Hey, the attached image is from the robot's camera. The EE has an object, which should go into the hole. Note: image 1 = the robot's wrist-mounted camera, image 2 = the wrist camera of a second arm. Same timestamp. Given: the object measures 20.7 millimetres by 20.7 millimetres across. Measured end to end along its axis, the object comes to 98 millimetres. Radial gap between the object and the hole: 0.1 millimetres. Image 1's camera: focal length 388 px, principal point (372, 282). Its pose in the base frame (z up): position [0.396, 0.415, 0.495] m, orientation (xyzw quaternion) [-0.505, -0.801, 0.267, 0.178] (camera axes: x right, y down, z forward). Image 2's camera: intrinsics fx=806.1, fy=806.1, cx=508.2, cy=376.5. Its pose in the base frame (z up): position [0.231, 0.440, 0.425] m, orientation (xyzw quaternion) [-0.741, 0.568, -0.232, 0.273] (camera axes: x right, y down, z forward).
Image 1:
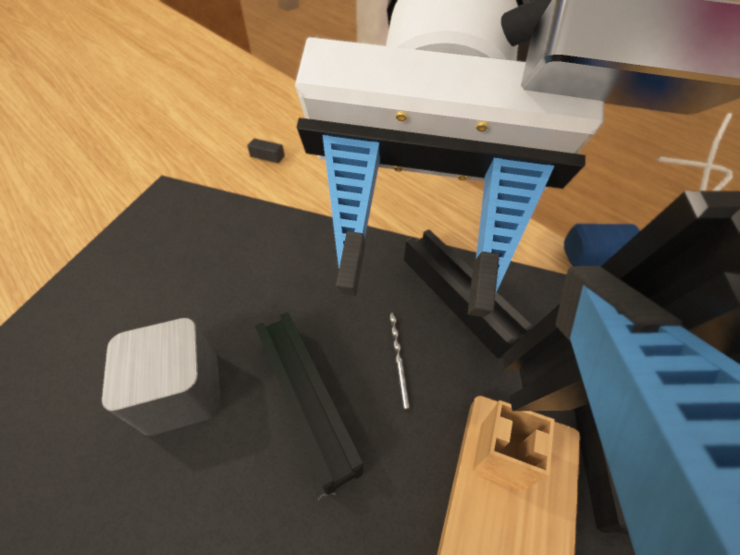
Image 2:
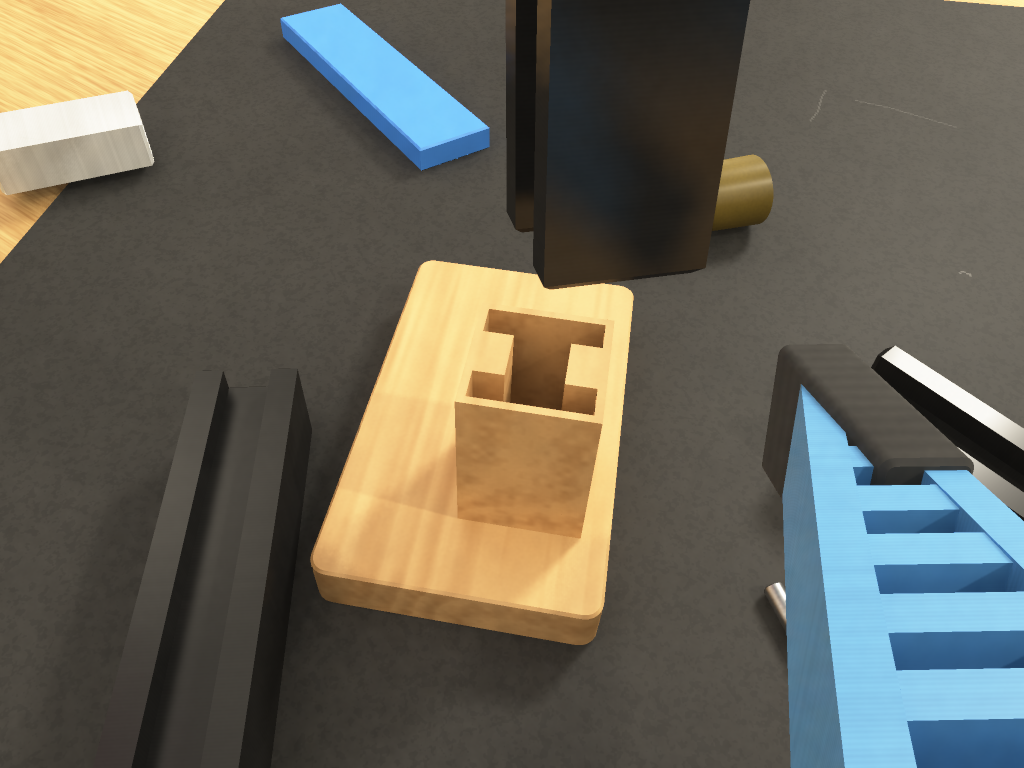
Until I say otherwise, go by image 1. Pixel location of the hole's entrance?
(523, 435)

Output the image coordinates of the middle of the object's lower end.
(533, 382)

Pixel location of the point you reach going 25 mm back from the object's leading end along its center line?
(563, 365)

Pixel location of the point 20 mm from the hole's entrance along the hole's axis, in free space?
(539, 420)

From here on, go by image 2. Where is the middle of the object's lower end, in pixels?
(599, 246)

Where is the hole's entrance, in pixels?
(538, 359)

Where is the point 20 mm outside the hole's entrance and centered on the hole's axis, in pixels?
(546, 268)

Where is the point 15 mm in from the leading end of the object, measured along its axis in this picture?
(607, 136)

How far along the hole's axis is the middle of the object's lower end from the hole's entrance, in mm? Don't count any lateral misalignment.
31.9 mm

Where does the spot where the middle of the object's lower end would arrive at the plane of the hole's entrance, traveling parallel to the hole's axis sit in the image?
(576, 401)

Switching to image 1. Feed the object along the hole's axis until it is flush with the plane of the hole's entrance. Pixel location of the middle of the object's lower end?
(508, 411)

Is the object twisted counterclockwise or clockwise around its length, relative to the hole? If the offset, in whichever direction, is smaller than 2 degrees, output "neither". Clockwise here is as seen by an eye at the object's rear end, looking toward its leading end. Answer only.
Counterclockwise

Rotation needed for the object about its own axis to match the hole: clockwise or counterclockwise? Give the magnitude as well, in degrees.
22 degrees clockwise

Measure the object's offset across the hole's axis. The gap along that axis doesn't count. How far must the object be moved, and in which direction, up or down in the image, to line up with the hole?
10.2 mm down

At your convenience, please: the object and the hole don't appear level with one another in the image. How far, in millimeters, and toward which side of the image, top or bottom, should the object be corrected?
Toward the bottom, 10.2 mm

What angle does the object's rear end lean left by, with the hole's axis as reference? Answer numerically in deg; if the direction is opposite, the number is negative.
0

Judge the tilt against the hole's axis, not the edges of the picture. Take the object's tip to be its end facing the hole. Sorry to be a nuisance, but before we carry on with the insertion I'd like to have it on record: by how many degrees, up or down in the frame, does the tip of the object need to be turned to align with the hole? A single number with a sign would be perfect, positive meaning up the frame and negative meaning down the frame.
-11°

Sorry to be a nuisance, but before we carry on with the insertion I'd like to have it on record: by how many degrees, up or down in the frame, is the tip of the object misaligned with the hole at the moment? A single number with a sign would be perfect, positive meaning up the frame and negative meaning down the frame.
+11°

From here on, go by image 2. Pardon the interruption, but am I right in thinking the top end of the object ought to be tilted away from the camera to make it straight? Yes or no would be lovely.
No

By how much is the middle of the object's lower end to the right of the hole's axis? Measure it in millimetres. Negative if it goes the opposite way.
7.1

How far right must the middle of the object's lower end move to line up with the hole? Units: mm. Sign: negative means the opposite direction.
-7.1

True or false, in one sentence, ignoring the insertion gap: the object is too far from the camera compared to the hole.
False, it is not too far from the camera.

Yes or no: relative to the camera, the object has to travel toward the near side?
No
